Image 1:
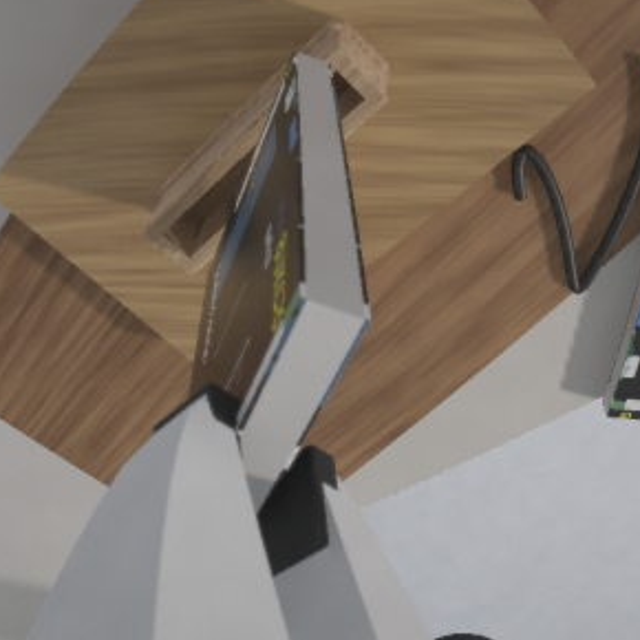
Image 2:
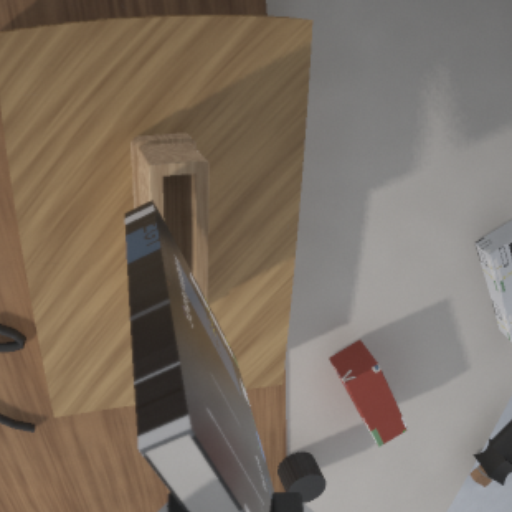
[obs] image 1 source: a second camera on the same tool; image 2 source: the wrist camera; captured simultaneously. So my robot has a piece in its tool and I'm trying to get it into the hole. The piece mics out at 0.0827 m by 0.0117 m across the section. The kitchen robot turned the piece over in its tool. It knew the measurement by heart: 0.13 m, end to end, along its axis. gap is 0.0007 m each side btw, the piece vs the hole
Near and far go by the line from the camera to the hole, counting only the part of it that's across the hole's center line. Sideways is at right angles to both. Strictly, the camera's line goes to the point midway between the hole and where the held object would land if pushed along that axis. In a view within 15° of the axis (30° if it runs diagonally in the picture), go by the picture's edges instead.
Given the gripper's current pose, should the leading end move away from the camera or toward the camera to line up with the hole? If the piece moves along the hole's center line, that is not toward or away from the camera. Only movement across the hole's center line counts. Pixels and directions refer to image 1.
Away
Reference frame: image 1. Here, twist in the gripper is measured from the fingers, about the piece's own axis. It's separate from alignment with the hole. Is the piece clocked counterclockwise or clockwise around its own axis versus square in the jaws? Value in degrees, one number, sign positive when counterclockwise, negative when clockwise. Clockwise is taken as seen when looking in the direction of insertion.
24
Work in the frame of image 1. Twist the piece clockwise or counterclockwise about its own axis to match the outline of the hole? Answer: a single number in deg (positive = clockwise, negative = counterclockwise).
24
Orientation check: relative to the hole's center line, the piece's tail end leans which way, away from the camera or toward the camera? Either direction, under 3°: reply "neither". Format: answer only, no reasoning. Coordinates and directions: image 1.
neither
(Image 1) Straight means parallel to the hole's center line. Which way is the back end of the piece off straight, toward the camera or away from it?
Away from the camera, by 2°.
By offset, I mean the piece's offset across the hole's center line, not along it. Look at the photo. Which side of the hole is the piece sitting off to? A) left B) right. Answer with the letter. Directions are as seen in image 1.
B
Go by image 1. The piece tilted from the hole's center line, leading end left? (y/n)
Yes
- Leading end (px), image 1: [265, 174]
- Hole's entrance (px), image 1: [258, 169]
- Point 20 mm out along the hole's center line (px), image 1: [251, 192]
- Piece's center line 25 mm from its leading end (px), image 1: [263, 211]
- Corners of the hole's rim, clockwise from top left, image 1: [162, 234], [336, 69], [365, 99], [189, 258]
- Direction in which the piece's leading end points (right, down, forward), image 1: [0.09, -0.66, 0.75]
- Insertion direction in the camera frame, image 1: [0.17, -0.61, 0.78]
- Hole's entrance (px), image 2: [181, 269]
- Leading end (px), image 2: [184, 289]
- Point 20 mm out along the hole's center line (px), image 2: [190, 290]
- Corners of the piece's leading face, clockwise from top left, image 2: [124, 213], [152, 199], [235, 355], [211, 365]
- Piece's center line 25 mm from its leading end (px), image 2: [191, 320]
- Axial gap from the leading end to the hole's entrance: 10.7 mm
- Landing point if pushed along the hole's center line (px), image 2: [179, 277]
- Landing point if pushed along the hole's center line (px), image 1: [268, 162]
